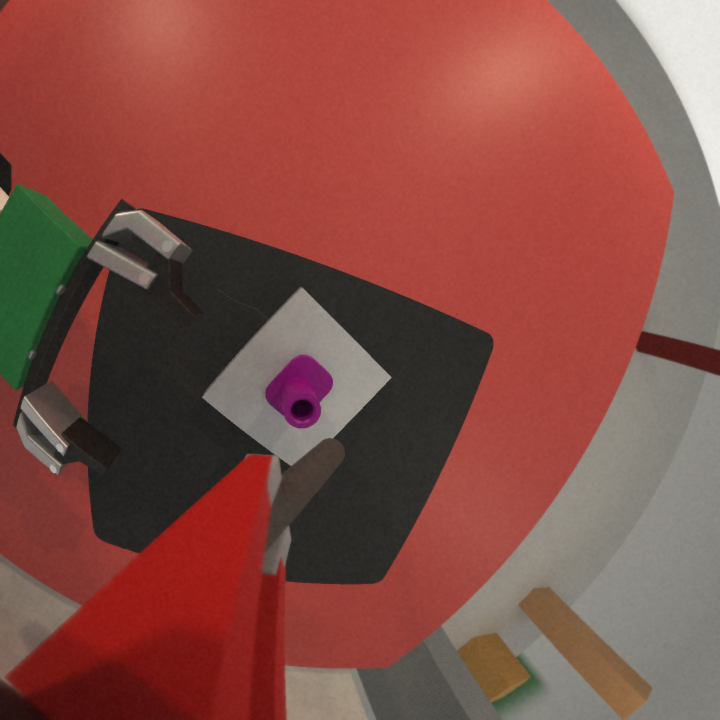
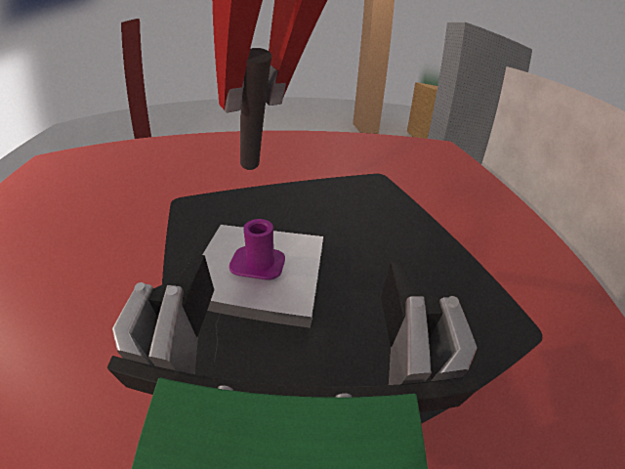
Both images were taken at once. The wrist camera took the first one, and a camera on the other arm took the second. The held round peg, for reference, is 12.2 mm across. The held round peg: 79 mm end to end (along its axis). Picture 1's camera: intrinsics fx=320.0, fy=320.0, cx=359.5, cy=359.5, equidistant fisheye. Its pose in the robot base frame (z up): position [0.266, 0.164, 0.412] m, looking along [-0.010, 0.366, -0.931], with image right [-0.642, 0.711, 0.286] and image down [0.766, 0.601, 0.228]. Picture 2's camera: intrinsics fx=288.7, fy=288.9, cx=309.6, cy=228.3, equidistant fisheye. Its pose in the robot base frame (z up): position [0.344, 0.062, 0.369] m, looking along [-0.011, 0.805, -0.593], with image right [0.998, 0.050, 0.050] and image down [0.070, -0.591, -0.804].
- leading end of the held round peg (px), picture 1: (331, 451)
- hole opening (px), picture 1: (302, 411)
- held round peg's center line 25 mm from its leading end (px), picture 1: (309, 473)
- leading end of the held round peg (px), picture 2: (249, 162)
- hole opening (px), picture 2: (258, 227)
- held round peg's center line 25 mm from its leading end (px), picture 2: (251, 136)
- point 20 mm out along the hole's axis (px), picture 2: (256, 202)
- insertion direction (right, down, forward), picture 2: [-0.05, 0.80, 0.59]
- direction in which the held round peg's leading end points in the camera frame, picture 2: [-0.20, 0.39, 0.90]
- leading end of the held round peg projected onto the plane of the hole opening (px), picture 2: (253, 223)
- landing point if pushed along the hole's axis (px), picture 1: (313, 410)
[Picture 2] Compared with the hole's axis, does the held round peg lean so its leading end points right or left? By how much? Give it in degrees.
3° left
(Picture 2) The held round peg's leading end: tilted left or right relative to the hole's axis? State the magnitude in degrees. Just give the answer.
3° left
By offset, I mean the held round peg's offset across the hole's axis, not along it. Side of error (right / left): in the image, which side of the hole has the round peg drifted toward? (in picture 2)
Left
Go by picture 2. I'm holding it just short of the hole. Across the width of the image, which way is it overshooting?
To the left.
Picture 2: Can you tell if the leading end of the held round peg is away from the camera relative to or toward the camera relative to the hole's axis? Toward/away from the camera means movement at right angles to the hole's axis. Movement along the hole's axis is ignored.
away
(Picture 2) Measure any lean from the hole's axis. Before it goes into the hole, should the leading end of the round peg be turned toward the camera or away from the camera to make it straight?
toward
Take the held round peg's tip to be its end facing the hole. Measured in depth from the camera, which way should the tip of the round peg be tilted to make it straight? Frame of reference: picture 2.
Toward the camera
